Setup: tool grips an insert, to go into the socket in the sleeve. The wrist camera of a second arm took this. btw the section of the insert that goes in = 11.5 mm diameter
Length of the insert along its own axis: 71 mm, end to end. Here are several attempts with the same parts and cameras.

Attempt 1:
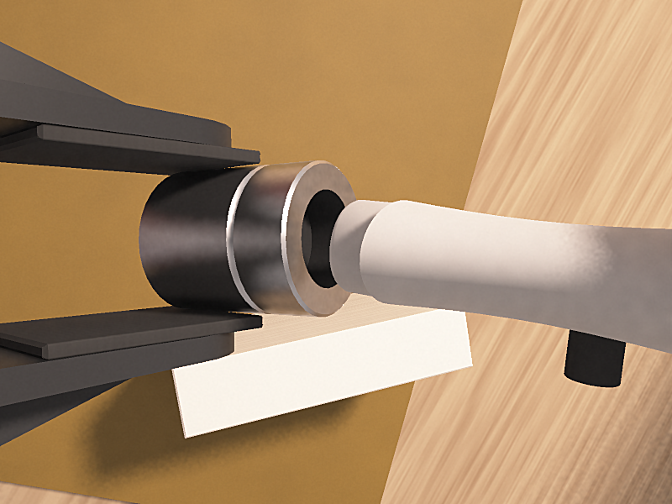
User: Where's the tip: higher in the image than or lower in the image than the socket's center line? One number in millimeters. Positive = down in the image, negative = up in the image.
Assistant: 0.9
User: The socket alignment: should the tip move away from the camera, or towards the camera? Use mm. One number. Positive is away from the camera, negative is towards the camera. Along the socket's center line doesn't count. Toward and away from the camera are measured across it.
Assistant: 2.9
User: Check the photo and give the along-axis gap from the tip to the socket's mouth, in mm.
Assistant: 5.3

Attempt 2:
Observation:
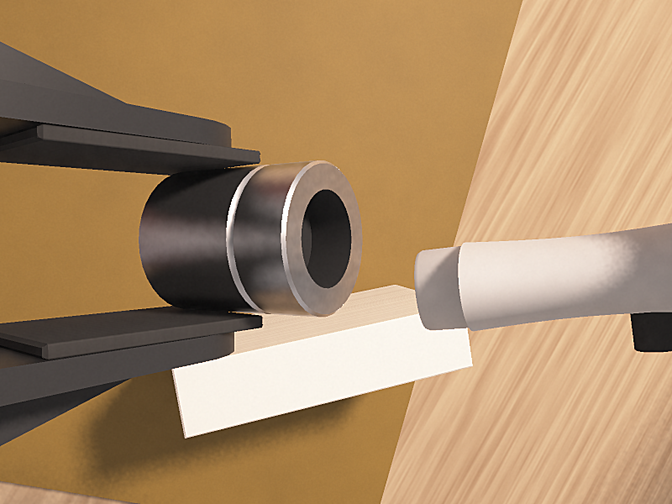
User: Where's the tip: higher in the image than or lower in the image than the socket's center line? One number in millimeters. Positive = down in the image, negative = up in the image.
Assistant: 7.0
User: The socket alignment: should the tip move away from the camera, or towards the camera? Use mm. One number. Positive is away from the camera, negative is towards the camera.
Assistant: -12.8
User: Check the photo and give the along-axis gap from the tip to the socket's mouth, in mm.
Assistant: 8.4

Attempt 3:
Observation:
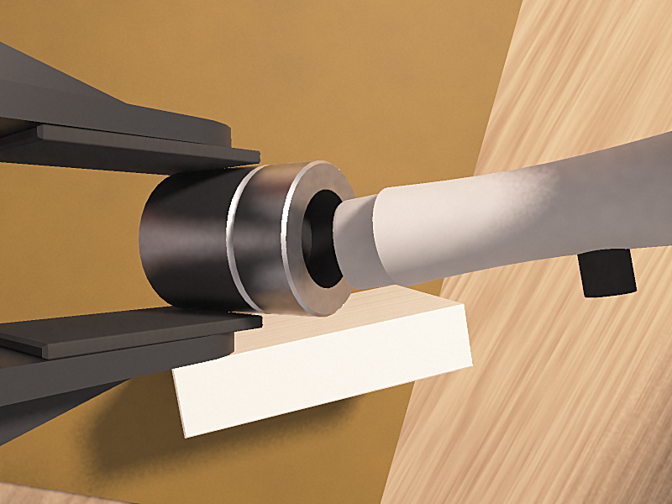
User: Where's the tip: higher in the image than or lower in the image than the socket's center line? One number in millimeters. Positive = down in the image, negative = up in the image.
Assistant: 0.9
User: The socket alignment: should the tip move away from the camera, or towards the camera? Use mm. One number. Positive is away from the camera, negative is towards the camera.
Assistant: 1.2
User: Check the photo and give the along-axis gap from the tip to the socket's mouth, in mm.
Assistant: 4.0

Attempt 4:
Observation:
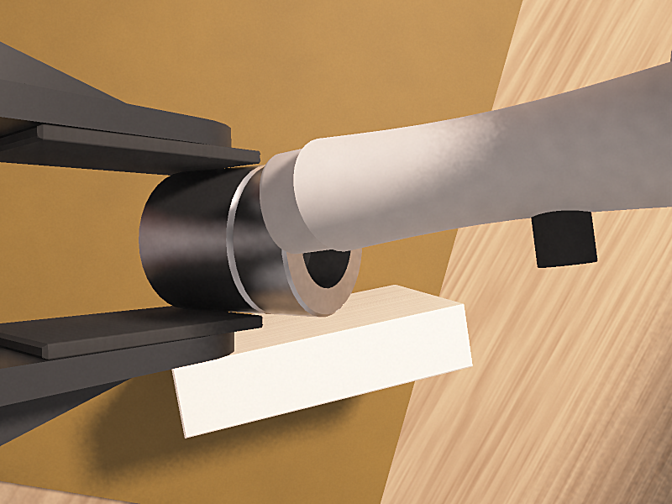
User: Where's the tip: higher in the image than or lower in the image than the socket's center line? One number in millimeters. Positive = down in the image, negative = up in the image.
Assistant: -4.3
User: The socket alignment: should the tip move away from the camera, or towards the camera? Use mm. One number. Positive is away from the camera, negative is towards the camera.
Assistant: 12.1
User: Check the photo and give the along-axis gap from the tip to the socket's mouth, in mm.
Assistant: 1.6

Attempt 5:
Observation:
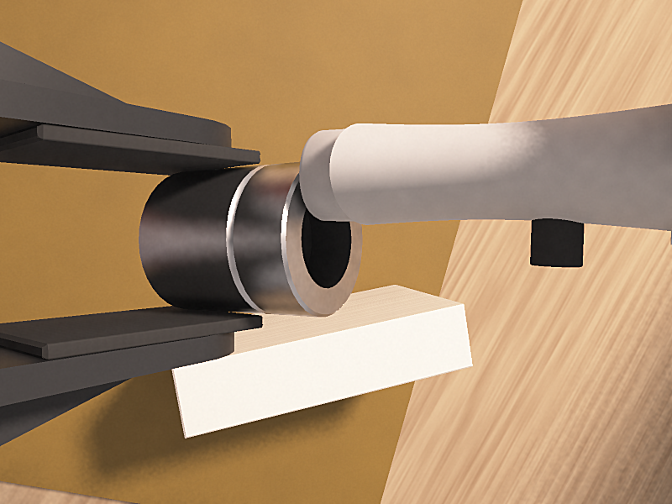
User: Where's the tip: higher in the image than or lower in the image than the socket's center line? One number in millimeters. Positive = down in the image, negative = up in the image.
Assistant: -8.2
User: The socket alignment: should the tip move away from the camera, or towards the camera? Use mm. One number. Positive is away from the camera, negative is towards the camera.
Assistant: 1.8
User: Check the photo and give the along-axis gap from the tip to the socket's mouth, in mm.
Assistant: 0.4

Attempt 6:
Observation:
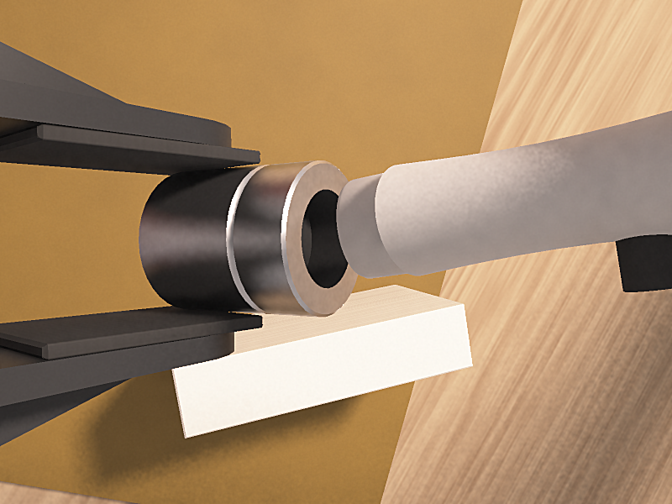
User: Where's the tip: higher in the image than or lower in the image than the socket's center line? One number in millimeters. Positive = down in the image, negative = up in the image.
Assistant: -1.1
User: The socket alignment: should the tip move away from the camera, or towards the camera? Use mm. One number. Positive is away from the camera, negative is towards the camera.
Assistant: 7.4
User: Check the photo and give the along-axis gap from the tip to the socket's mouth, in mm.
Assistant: 8.5

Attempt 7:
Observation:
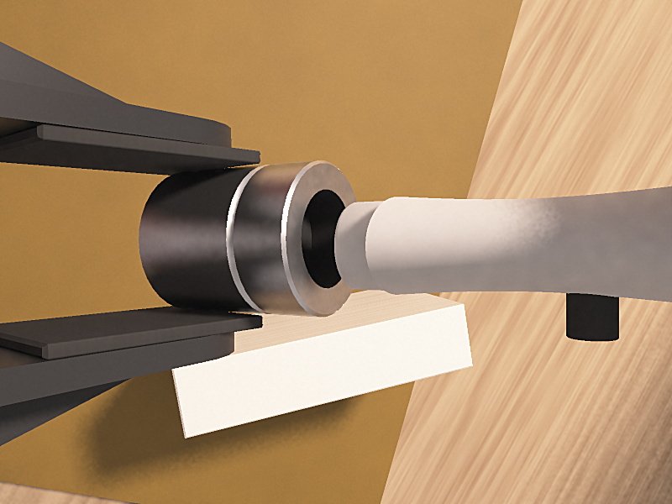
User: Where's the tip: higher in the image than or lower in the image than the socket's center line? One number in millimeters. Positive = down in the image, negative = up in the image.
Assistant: 1.0
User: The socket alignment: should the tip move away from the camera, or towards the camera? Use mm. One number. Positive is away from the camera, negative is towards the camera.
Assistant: -1.4
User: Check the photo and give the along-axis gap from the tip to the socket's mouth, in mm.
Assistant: 3.2
